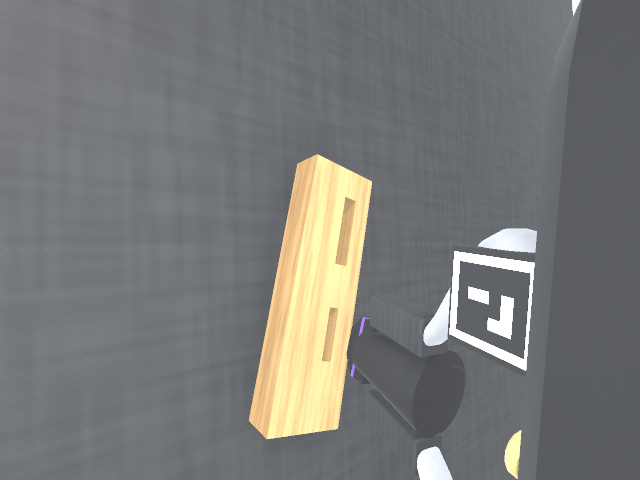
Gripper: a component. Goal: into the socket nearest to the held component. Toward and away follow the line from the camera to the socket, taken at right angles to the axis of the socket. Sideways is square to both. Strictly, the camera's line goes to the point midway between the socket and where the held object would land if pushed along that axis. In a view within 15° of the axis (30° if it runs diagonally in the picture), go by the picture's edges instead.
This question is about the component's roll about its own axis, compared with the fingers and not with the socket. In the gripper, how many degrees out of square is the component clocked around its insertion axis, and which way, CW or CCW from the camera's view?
13° CW

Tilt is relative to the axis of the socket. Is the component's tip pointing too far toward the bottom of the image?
No

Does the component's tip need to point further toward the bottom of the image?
Yes

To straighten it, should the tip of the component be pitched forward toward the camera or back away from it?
The tip should be pitched forward toward the camera.

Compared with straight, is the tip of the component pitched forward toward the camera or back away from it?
The tip is pitched back away from the camera.

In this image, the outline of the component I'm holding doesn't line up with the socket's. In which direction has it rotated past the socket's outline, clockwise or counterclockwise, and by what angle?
Counterclockwise, 2°.

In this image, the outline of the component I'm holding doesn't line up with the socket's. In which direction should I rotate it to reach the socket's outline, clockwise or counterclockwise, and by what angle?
Clockwise, 2°.

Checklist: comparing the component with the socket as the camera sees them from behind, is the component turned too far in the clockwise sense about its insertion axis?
No
